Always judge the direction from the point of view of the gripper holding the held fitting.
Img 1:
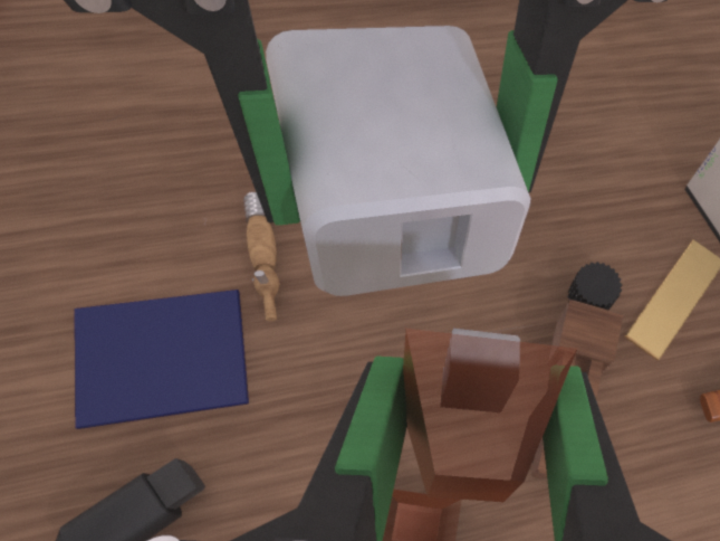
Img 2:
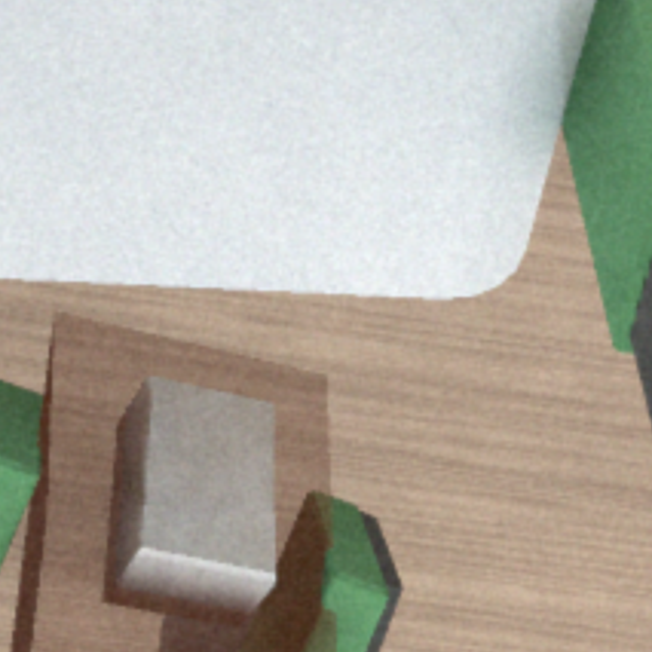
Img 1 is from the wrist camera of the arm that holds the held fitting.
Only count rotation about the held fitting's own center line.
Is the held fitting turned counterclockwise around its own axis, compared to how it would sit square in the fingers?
no
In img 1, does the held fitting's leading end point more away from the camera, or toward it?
away
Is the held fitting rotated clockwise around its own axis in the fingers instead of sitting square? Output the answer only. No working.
yes
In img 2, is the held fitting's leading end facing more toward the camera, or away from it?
toward
